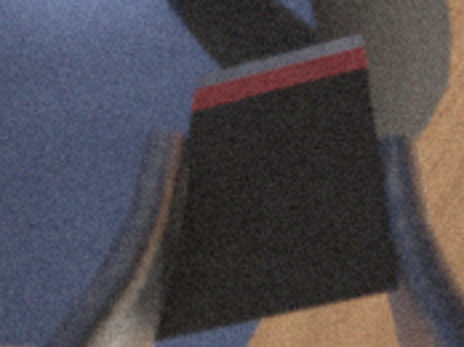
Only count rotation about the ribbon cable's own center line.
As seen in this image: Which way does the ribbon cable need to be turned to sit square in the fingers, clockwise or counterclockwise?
Clockwise
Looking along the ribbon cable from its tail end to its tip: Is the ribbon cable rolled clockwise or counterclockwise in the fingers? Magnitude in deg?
Counterclockwise, 18°
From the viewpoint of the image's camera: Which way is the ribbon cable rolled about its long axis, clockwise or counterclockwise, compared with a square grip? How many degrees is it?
Counterclockwise, 18°
